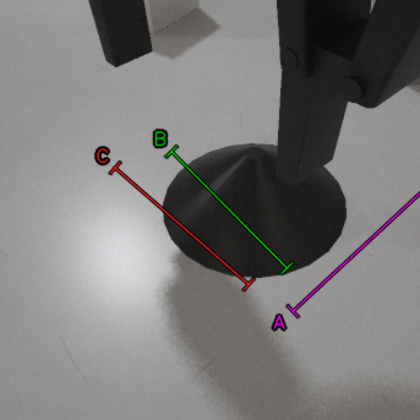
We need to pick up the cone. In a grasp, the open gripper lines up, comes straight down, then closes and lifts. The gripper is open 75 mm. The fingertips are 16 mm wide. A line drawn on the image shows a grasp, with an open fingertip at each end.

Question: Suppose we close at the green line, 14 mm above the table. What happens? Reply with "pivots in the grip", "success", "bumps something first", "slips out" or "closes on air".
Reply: slips out
